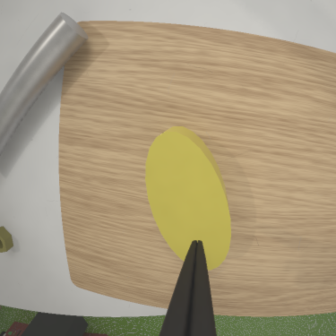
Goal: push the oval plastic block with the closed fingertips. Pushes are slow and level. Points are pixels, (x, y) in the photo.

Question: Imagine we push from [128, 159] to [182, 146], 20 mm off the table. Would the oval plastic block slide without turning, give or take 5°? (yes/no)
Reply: no
